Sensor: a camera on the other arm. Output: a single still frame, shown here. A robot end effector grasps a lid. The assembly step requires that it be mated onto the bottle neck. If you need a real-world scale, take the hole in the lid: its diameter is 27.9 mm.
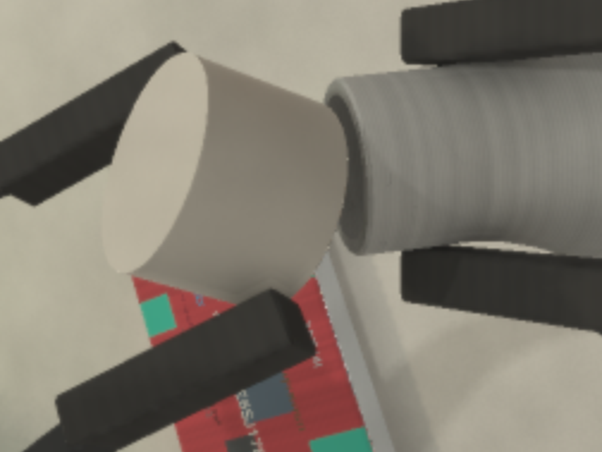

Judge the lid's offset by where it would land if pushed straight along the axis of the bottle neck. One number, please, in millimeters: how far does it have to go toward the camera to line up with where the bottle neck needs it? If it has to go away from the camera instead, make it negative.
-2.8 mm
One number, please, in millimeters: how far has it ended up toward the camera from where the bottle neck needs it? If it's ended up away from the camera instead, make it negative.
+2.8 mm
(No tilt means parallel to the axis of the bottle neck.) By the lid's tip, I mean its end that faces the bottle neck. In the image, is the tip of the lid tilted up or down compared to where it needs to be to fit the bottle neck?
down
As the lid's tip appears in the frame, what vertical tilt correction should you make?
Tip tilted up
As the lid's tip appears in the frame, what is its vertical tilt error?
Tip tilted down
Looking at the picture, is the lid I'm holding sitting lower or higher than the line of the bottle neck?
lower
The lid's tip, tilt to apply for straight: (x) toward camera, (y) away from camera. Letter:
x
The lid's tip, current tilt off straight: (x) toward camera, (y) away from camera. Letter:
y
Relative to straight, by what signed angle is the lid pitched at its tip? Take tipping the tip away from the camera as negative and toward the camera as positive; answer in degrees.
-20°
